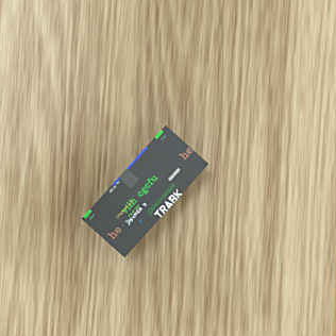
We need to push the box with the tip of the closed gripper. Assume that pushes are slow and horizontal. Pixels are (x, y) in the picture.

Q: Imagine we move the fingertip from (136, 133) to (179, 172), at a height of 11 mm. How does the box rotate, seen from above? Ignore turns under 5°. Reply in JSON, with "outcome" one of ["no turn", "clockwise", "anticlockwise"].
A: {"outcome": "clockwise"}
